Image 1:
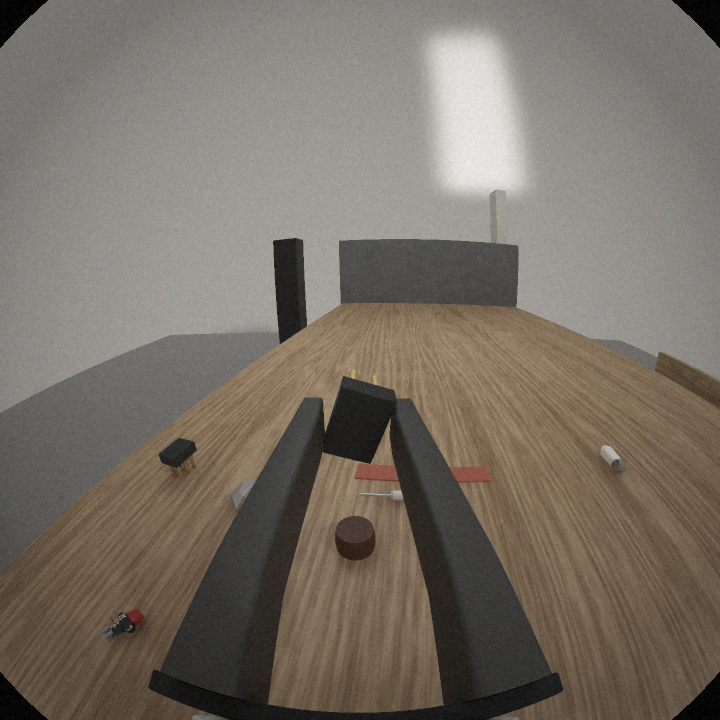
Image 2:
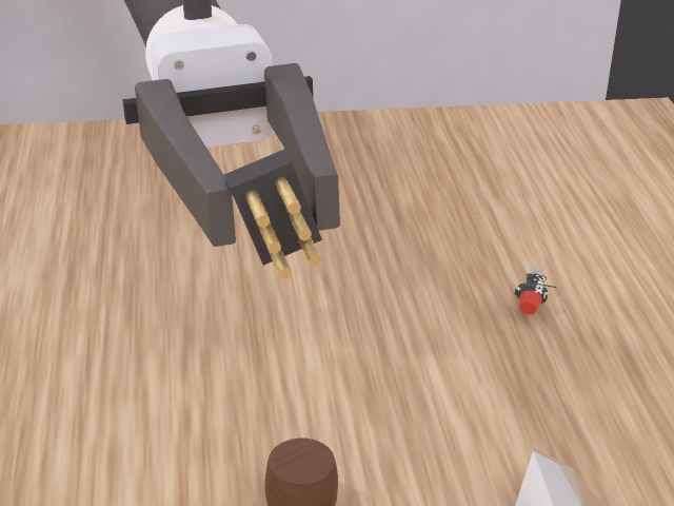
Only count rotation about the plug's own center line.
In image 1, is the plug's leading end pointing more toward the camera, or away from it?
Away
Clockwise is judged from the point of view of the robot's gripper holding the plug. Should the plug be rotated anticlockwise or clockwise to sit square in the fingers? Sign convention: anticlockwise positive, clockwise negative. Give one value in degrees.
17
